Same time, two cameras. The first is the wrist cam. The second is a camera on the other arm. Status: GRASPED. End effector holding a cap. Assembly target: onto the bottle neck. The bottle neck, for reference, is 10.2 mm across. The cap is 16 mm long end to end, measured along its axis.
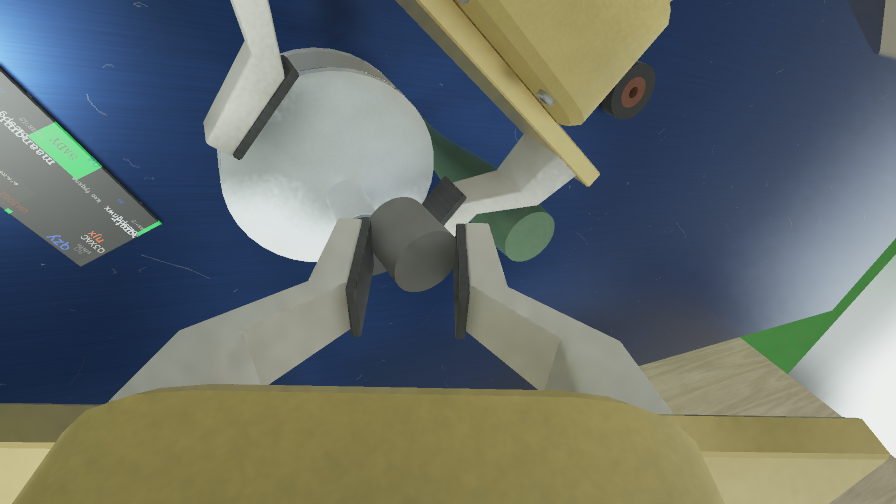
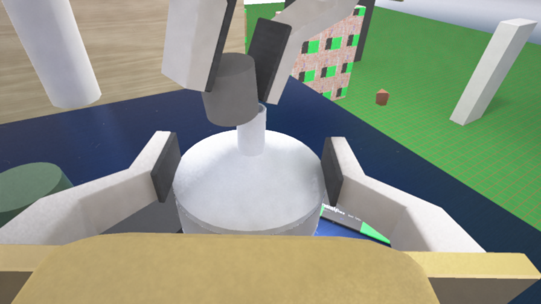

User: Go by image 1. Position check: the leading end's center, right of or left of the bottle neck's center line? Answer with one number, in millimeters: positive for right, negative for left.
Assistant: +8

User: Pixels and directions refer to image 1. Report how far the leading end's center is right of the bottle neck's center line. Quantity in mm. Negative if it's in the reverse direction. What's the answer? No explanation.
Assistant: +8

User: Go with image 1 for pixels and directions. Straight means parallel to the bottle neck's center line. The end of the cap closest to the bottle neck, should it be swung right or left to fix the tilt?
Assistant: It should be swung right.

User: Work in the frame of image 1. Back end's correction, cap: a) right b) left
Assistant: b

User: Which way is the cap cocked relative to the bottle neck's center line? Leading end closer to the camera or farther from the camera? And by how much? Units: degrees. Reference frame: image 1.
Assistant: Closer, 3°

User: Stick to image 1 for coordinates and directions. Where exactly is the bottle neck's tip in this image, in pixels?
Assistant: (363, 231)

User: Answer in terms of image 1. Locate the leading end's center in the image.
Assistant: (395, 226)

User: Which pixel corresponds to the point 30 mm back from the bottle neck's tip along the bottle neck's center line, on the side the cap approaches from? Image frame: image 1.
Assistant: (404, 316)

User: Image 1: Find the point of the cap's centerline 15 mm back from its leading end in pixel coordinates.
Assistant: (425, 260)

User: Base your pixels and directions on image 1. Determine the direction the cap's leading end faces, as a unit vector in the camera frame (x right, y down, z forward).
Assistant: [-0.53, -0.55, 0.65]

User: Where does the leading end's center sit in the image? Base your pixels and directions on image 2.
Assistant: (233, 112)

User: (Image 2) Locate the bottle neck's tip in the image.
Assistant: (251, 108)

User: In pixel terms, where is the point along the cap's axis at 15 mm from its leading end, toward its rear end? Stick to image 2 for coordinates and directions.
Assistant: (225, 66)

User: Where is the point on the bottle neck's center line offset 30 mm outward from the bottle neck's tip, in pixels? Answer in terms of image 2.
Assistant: (251, 8)

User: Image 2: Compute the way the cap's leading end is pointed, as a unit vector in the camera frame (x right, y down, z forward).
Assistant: [0.06, 0.75, 0.66]

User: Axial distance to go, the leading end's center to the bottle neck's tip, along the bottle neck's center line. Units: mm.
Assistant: 1 mm

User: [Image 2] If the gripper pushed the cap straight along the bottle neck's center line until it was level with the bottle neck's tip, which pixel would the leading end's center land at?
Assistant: (233, 115)

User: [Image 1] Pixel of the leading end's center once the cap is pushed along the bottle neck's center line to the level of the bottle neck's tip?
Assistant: (393, 223)

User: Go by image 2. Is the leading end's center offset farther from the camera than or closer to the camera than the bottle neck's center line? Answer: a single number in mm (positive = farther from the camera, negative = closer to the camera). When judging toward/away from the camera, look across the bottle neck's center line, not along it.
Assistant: -5
